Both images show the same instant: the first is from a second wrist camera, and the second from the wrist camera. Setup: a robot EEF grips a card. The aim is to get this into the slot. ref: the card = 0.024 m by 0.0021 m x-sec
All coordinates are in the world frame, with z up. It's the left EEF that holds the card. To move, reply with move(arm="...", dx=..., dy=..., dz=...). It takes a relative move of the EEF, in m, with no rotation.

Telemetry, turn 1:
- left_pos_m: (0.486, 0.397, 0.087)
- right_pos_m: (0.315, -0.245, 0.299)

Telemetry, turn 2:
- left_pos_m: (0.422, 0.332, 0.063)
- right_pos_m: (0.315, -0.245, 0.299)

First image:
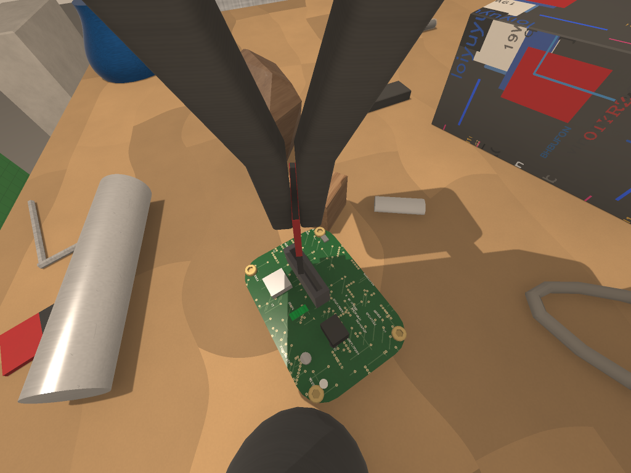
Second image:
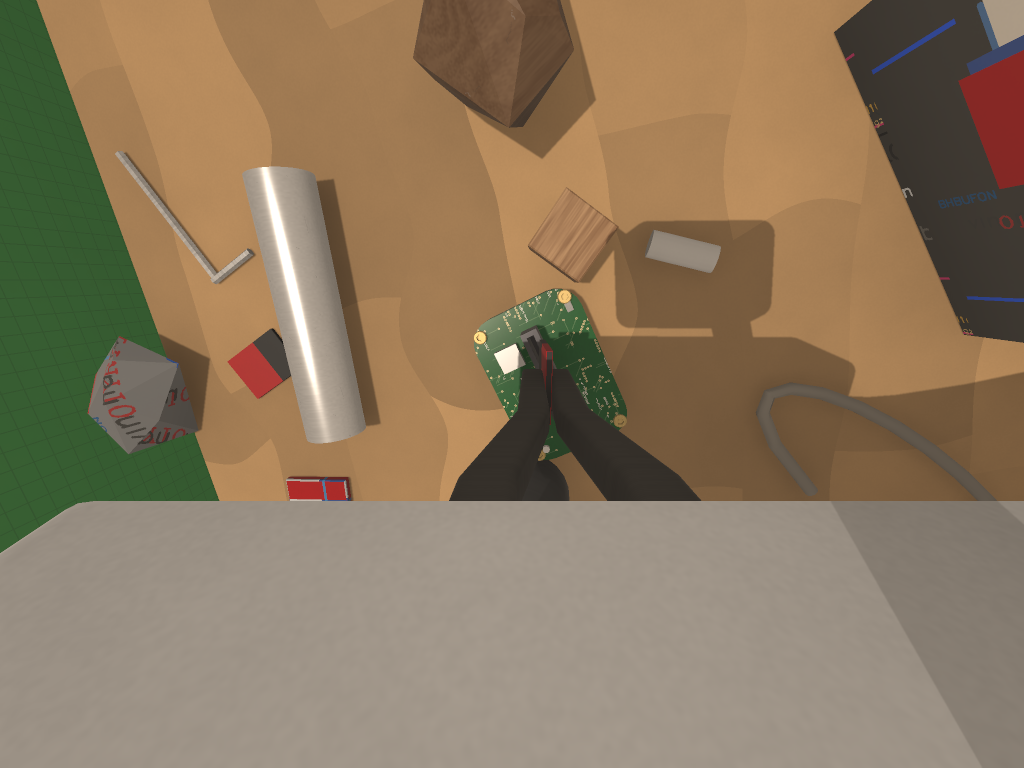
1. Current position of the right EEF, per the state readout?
(0.315, -0.245, 0.299)
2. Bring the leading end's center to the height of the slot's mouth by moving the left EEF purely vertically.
move(arm="left", dx=0.000, dy=0.000, dz=-0.018)
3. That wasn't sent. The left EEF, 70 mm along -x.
move(arm="left", dx=-0.070, dy=0.000, dz=0.000)
